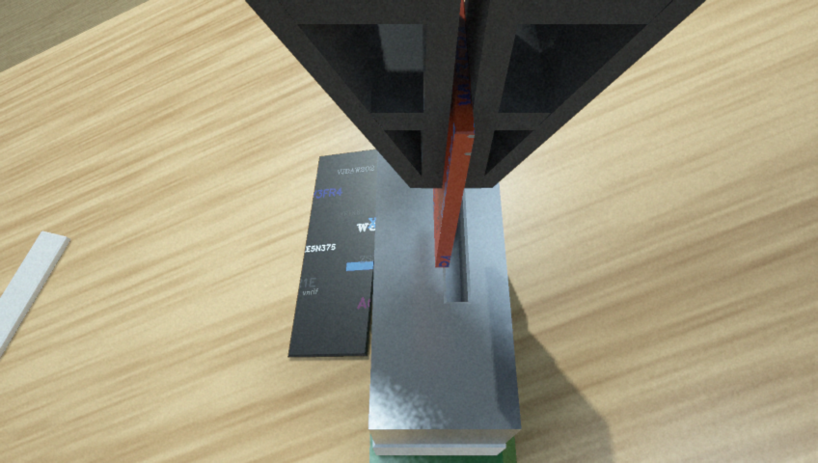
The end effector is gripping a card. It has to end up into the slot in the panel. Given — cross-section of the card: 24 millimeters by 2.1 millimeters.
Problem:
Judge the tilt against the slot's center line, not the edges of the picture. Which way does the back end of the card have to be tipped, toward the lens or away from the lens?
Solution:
Toward the lens

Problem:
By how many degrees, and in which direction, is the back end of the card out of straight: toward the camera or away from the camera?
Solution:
2°, away from the camera

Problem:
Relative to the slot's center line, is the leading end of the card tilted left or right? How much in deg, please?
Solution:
1 deg left

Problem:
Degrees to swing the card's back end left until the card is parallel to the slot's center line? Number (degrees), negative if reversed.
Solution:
1

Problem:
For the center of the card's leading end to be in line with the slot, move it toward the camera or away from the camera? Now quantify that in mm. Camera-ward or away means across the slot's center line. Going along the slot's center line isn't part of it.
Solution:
2.7 mm away

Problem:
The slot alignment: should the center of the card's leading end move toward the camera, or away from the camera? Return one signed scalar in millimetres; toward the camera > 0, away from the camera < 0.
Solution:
-2.7

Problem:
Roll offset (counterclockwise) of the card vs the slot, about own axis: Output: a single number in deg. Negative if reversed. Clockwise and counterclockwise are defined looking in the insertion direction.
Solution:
0
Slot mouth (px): [454, 238]
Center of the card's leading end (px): [439, 202]
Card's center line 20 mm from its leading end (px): [450, 121]
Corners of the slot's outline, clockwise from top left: [442, 181], [462, 181], [468, 301], [446, 301]
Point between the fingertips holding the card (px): [449, 143]
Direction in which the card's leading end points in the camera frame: [-0.02, 0.50, 0.87]
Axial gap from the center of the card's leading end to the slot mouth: 16.9 mm
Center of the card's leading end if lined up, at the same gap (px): [462, 191]
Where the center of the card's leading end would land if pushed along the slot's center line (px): [435, 247]
